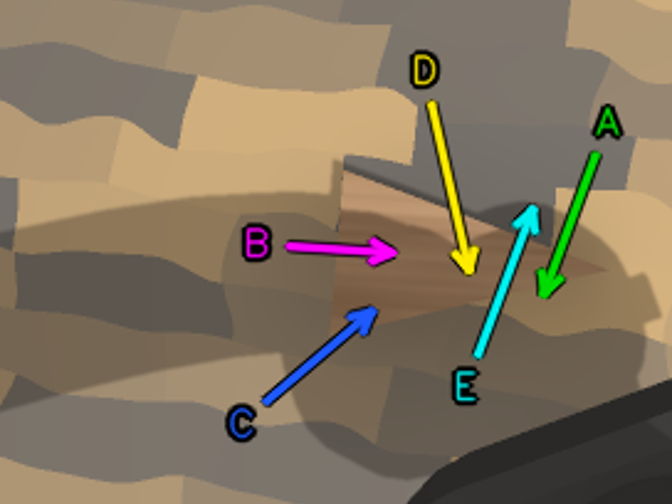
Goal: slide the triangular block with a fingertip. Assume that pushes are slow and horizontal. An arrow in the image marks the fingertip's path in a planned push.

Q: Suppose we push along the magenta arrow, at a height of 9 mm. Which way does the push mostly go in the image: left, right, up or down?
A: right

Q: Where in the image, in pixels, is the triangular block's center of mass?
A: (432, 258)

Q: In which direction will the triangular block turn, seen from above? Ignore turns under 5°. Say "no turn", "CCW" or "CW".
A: no turn
